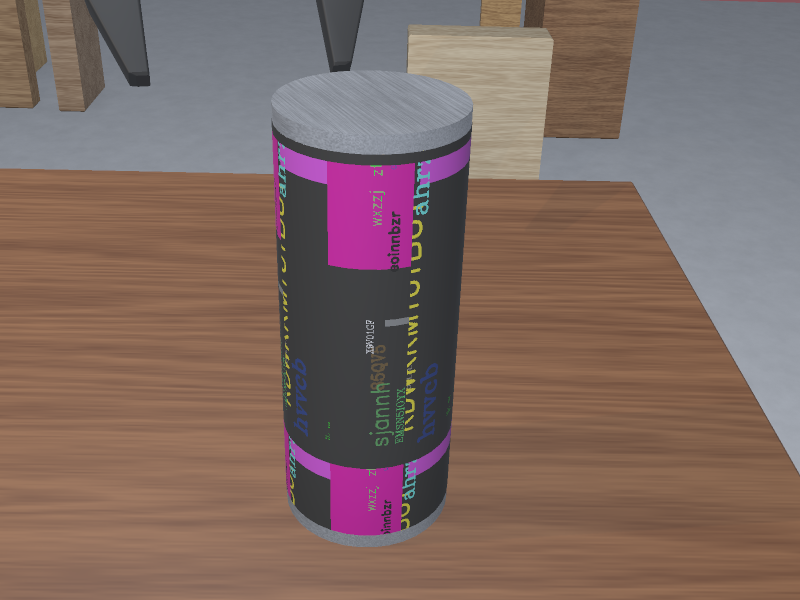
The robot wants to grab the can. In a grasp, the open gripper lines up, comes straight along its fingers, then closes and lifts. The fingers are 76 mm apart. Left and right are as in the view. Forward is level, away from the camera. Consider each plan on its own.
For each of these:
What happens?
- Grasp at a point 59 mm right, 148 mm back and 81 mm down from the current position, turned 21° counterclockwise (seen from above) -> It's held firmly, and lifts cleanly.
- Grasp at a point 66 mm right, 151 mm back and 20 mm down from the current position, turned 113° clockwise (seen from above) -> It's held firmly, and lifts cleanly.
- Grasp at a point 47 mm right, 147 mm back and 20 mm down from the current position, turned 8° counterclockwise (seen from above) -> It's held firmly, and lifts cleanly.
